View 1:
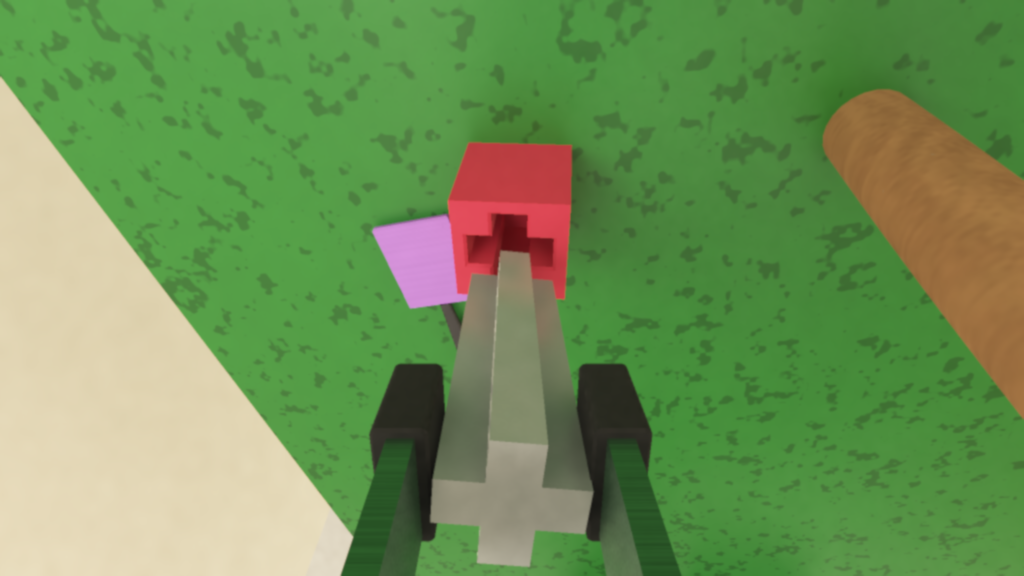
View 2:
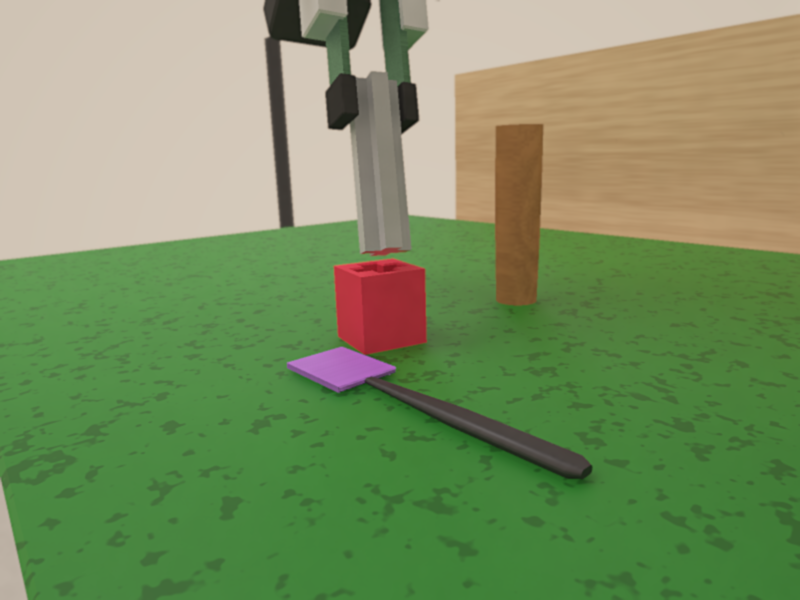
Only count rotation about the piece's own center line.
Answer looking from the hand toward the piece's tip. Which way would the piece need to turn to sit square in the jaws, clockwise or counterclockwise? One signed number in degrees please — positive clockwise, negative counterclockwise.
-5.7
